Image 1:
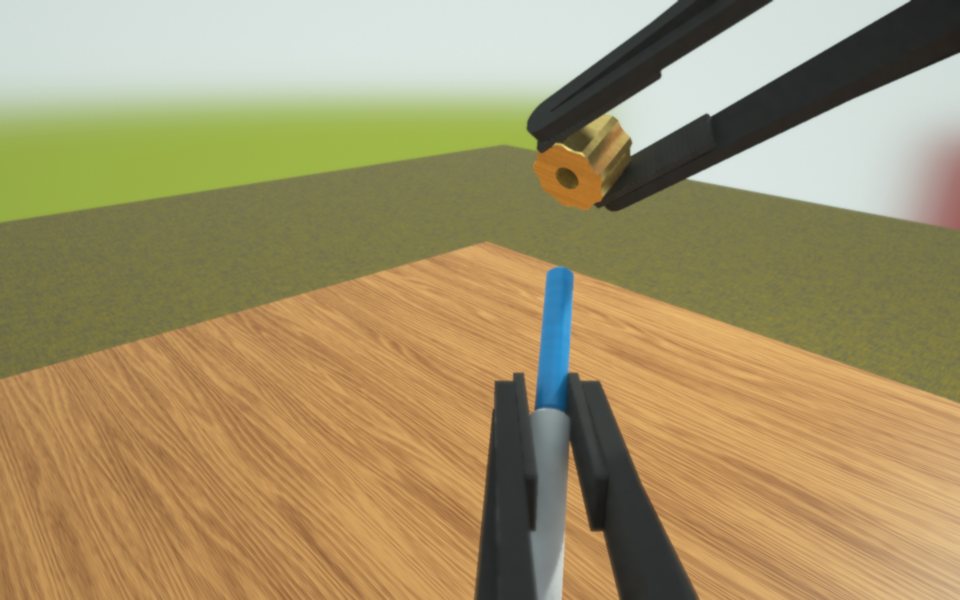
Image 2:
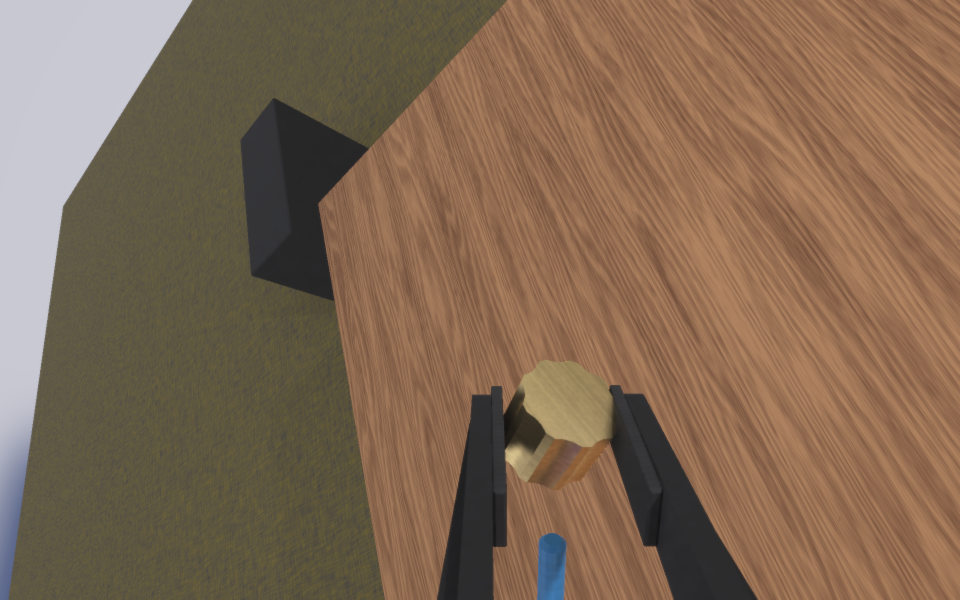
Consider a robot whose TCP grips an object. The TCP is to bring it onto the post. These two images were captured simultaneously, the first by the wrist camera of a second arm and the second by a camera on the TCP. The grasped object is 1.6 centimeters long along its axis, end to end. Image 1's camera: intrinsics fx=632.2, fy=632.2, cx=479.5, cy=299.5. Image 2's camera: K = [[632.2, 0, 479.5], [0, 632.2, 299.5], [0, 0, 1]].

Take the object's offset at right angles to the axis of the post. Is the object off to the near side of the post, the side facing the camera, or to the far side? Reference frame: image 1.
near
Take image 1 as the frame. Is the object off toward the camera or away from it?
toward
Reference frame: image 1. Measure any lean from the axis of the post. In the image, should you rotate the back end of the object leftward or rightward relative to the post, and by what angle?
Leftward, 27°
